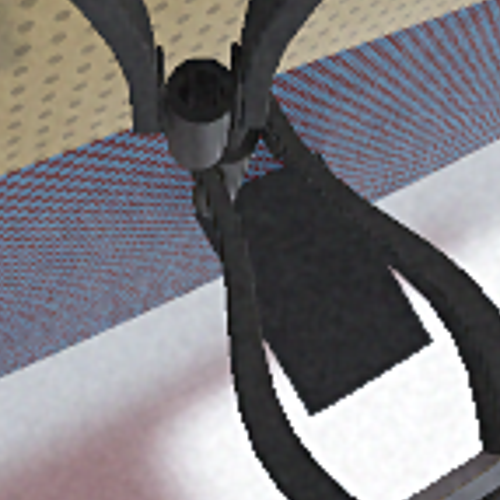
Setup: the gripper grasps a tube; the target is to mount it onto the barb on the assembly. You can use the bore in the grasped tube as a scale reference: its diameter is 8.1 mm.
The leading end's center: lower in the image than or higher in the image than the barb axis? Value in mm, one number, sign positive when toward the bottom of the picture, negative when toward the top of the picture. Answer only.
9.5
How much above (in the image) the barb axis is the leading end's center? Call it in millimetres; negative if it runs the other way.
-9.5
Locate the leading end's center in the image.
(195, 142)
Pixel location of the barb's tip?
(233, 122)
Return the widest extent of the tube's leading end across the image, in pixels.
57 px
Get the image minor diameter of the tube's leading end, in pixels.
55 px
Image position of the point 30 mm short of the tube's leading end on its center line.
(199, 104)
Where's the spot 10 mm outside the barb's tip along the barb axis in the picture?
(236, 111)
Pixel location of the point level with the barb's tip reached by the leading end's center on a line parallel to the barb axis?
(194, 158)
